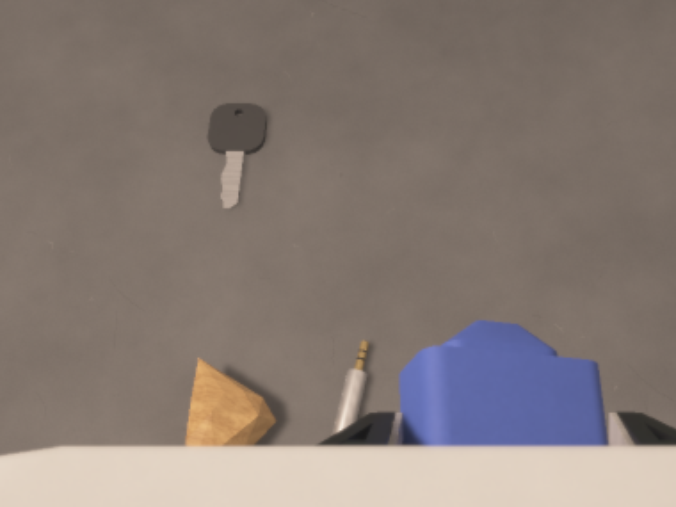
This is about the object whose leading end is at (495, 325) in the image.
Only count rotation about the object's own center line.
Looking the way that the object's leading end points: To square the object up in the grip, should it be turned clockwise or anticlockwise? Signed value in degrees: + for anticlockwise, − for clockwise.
22
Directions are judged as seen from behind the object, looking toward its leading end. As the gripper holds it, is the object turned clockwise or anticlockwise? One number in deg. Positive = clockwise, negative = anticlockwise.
22
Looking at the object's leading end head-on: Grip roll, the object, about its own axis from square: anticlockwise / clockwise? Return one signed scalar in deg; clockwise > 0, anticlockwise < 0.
-22
